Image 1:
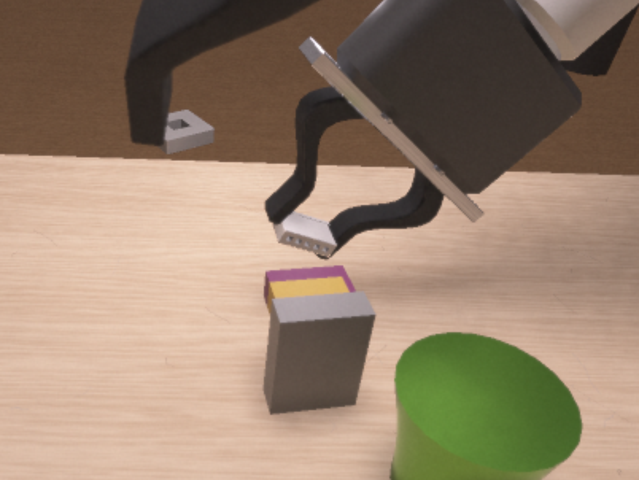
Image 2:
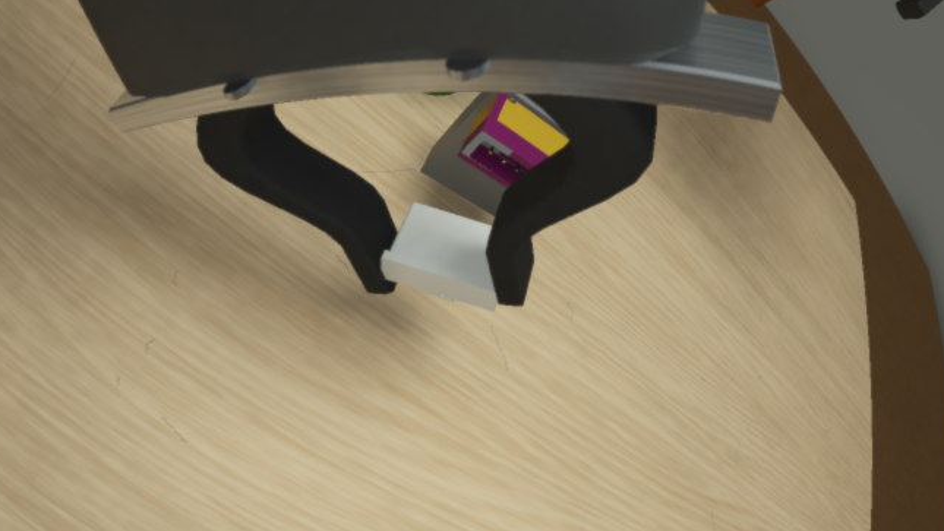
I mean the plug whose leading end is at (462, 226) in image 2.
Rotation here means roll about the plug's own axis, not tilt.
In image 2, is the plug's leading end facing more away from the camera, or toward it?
Away

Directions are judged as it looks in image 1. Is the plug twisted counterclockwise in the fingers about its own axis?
Yes

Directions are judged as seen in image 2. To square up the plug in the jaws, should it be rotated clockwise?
No

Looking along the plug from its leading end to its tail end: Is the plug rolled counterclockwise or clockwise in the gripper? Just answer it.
Counterclockwise

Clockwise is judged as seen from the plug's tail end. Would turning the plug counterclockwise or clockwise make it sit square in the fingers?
Counterclockwise
